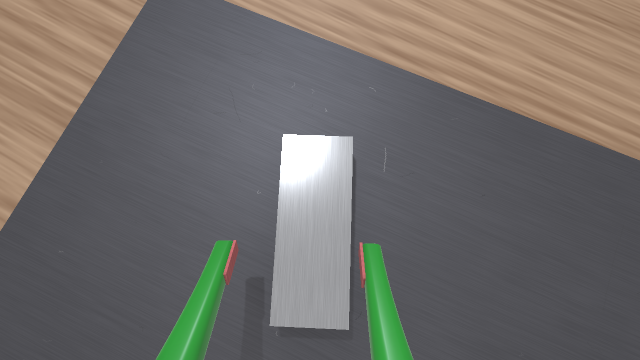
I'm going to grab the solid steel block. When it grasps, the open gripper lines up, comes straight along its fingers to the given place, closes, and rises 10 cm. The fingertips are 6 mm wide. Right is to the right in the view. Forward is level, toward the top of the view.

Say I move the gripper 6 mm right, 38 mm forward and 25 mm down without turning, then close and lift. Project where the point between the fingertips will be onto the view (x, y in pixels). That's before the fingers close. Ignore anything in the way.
(317, 164)

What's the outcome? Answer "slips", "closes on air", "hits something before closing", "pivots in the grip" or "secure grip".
secure grip
